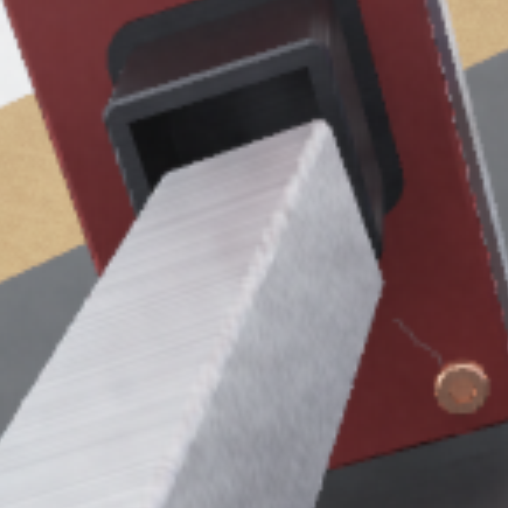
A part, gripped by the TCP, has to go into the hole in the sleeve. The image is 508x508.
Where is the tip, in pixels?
[272, 234]

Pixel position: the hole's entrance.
[244, 186]

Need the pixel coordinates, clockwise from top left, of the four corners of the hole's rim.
[127, 123], [307, 65], [358, 248], [185, 299]

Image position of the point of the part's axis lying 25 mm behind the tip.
[221, 347]

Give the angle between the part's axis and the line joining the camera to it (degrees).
20.5

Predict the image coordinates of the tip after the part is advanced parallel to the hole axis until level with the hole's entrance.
[276, 205]

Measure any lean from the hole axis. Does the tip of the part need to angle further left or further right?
Further left

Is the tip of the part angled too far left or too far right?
Too far right

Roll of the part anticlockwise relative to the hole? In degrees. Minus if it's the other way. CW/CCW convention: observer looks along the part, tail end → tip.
3.6

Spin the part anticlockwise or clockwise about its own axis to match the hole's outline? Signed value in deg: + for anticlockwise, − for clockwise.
-3.6

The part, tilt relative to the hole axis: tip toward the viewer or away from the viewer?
toward

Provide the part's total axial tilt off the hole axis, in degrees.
6.4
